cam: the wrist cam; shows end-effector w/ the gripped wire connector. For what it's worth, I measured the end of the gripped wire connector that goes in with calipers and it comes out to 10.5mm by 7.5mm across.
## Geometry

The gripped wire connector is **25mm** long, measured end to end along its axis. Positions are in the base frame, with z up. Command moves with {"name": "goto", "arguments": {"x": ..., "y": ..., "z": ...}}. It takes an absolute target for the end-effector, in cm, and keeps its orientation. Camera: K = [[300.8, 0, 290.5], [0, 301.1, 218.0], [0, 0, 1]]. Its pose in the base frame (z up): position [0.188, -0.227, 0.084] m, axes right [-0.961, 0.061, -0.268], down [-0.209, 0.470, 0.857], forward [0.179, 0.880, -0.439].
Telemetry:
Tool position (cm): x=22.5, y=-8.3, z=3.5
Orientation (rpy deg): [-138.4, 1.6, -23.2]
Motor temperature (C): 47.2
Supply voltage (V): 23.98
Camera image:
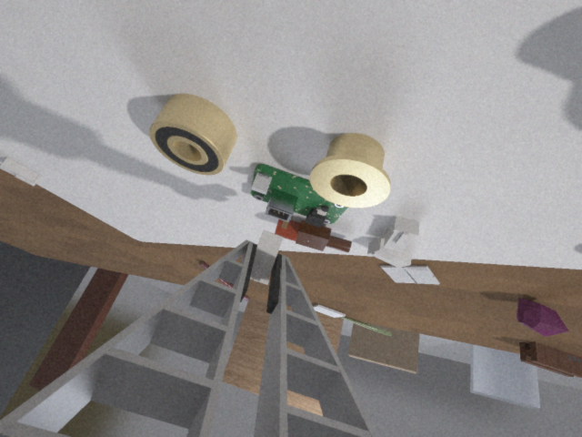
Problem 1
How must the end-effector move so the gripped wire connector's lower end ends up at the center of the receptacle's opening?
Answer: {"name": "goto", "arguments": {"x": 22.6, "y": -8.2, "z": 2.3}}

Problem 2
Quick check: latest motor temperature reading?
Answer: 47.2 C

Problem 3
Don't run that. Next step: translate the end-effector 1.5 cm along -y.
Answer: {"name": "goto", "arguments": {"x": 22.5, "y": -9.8, "z": 3.5}}
